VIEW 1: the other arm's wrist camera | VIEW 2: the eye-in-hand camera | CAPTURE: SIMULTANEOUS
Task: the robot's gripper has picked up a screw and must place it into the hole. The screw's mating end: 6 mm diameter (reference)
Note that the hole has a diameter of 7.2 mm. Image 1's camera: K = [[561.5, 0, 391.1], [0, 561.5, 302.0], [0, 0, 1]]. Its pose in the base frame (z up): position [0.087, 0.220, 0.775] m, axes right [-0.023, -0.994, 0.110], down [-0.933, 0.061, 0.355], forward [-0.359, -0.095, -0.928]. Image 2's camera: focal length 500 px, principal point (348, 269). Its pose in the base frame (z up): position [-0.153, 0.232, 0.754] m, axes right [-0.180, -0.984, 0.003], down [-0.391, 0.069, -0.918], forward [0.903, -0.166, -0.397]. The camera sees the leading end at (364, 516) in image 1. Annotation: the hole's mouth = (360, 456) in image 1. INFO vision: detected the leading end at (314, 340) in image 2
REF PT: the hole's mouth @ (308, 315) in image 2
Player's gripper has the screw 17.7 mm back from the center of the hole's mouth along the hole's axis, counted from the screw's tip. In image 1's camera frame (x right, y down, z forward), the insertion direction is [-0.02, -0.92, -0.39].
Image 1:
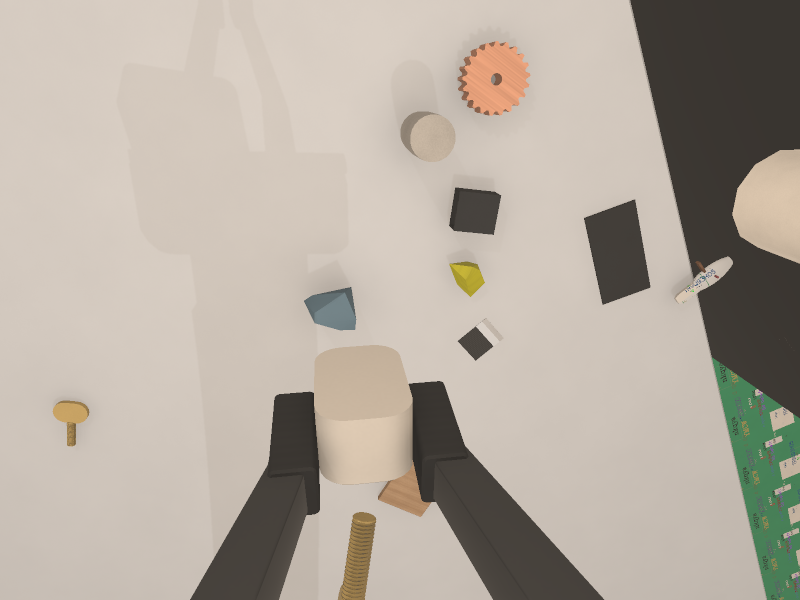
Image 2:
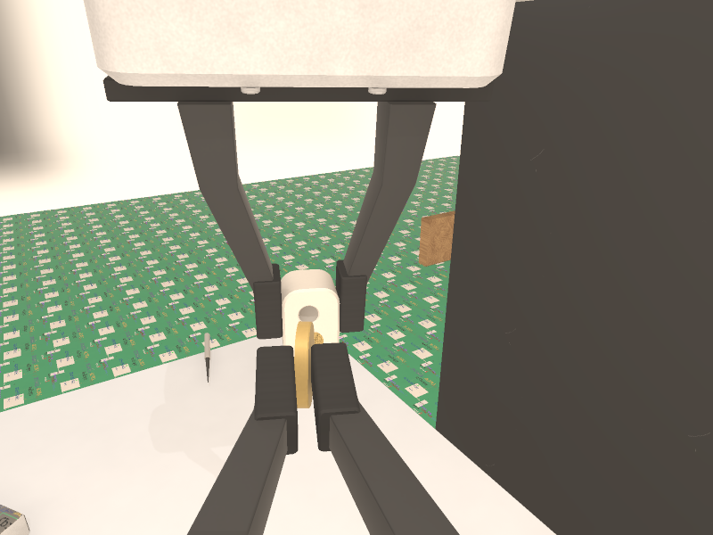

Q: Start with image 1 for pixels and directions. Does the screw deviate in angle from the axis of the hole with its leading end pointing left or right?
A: Right

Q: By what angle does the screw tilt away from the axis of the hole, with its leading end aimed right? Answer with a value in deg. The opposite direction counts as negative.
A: +11

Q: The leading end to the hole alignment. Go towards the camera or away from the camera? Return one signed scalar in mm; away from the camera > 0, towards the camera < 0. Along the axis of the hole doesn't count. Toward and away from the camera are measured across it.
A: +0.5

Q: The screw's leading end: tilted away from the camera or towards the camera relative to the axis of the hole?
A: Away

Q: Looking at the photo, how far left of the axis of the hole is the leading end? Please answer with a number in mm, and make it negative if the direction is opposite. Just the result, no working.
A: -0.2

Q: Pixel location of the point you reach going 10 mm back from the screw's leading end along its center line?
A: (358, 557)

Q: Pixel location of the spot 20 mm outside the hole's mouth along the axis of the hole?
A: (364, 522)

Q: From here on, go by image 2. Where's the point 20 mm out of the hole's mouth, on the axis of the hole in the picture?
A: (315, 345)

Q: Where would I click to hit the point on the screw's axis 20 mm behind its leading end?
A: (308, 356)

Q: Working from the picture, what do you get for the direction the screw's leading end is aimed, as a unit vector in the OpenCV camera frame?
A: [0.03, -0.09, 1.00]

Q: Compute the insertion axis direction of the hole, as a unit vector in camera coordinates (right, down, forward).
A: [-0.18, -0.42, 0.89]

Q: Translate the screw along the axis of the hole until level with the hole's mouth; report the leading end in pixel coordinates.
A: (309, 314)

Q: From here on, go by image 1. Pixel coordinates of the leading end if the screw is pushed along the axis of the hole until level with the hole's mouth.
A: (361, 457)

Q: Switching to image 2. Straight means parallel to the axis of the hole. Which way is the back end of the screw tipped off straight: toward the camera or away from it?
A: The back end is tipped toward the camera.

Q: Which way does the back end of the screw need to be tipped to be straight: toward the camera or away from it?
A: The back end needs to be tipped away from the camera.

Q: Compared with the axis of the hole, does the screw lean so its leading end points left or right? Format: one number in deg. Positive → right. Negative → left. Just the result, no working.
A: +8

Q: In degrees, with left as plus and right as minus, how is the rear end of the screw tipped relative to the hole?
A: +8°
